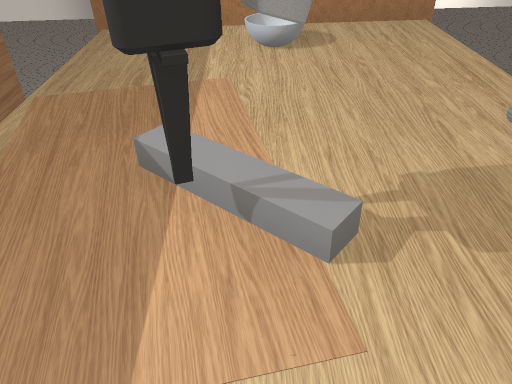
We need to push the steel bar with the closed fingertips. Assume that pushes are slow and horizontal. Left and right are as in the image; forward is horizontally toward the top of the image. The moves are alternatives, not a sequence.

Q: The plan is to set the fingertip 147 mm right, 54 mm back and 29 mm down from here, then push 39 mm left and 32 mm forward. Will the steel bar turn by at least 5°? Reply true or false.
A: false

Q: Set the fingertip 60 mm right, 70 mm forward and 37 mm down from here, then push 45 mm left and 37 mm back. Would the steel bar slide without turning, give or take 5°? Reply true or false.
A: false

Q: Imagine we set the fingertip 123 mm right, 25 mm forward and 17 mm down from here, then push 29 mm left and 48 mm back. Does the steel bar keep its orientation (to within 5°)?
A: No

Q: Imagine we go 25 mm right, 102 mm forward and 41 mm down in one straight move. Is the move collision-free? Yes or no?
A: No

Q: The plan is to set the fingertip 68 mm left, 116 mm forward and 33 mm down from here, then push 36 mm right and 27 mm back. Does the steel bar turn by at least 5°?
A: No

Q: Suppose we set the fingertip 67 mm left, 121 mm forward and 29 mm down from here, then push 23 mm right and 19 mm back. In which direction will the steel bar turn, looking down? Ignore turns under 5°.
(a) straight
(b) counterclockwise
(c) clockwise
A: a

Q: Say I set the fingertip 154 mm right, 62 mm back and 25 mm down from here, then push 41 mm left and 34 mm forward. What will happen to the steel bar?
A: It slides along with almost no turn.

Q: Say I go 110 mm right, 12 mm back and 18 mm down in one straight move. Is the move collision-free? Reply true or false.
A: false
